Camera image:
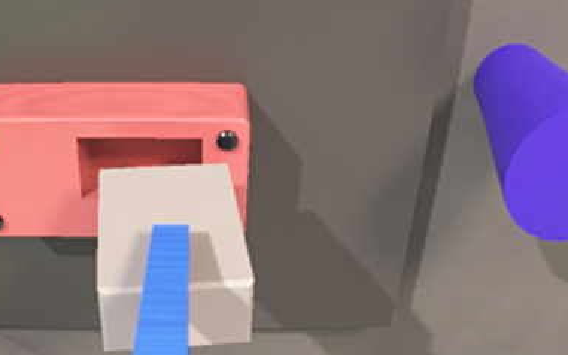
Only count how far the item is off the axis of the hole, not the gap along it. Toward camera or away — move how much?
2 mm away from the camera.
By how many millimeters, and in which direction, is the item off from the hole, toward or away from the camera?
2 mm toward the camera
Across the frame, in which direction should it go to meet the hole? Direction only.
left
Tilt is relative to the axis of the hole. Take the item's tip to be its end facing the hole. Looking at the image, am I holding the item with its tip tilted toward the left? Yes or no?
Yes
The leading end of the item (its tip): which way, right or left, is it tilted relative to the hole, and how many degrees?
Left, 6°
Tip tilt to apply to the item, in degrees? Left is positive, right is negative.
-6°
